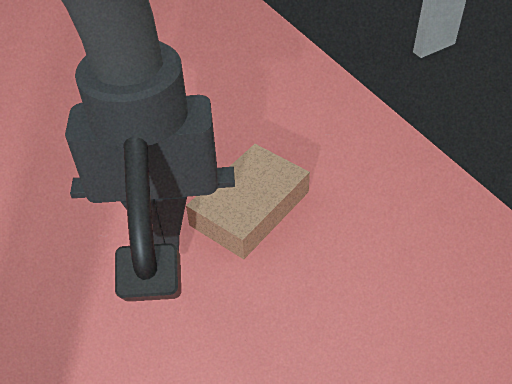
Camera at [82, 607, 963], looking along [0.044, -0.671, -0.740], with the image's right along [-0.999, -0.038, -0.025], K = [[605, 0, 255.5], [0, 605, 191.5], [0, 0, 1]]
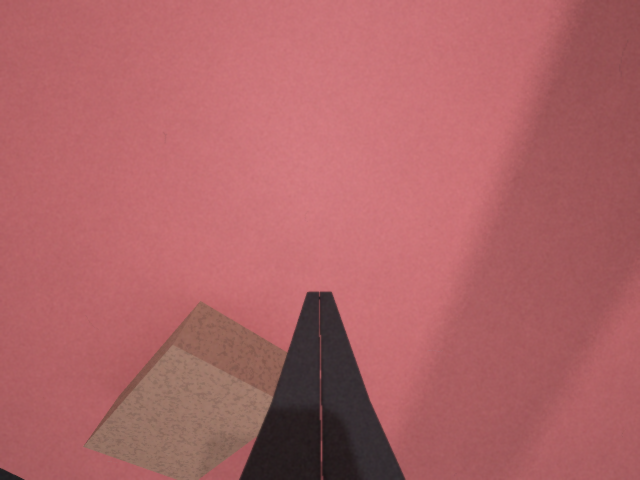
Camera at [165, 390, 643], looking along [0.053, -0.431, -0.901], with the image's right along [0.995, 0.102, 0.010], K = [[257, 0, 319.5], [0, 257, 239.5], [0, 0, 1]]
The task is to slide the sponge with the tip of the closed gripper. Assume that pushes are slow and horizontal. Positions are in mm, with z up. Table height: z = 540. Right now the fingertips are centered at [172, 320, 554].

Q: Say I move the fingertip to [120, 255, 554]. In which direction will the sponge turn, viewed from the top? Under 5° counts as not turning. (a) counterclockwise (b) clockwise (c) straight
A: c
